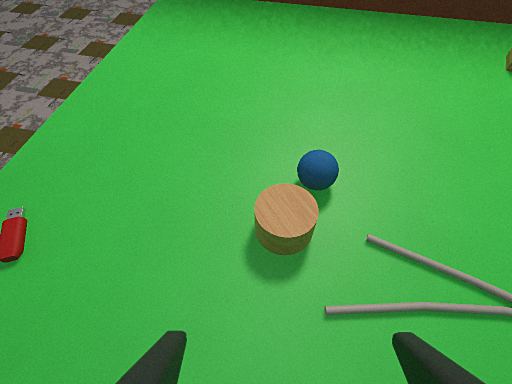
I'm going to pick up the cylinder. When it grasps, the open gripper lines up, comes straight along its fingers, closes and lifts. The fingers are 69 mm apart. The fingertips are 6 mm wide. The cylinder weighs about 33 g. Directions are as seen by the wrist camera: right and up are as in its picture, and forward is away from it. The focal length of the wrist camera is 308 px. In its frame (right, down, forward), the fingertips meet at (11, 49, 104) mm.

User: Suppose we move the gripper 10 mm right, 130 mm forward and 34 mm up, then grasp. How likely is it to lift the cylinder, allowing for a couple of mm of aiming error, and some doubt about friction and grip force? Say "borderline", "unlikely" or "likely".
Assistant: borderline

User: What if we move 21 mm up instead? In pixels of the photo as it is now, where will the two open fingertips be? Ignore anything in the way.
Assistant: (186, 274) and (392, 275)

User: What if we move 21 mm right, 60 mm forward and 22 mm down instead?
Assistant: (251, 324) and (381, 325)
